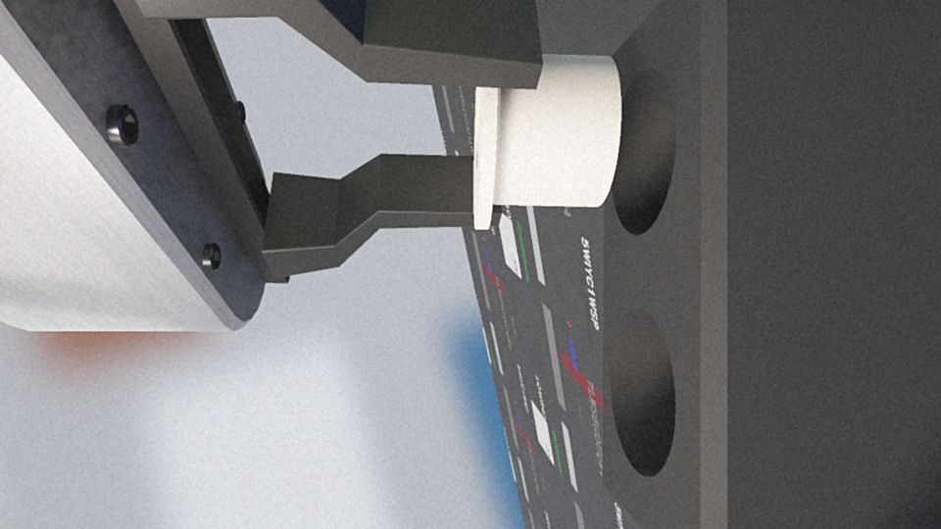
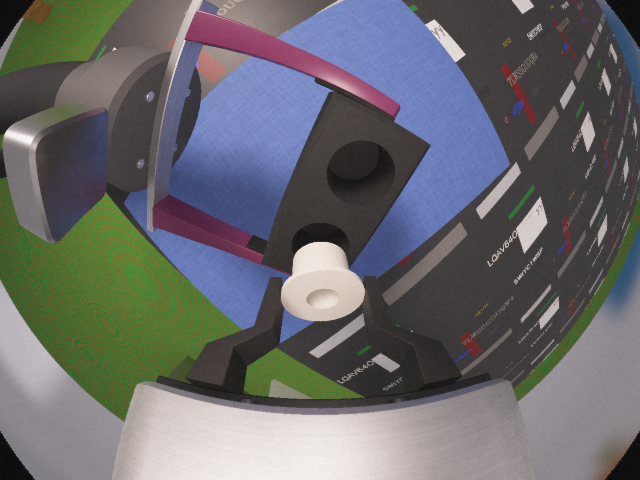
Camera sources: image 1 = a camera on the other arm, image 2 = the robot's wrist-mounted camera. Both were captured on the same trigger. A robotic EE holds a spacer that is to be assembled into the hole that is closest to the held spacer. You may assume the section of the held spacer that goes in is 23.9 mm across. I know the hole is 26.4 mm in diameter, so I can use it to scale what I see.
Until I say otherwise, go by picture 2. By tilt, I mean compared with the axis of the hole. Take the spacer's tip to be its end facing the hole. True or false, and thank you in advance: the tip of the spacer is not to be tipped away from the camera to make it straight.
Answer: False
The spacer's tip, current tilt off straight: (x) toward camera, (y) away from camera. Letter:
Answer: x
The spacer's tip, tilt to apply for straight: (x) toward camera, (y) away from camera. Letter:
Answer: y
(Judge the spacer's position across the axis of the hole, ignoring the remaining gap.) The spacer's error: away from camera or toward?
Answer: Away from the camera.
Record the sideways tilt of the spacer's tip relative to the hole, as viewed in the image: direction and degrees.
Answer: Left, 4°
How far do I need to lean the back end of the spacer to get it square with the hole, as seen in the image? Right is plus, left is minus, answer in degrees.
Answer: -4°
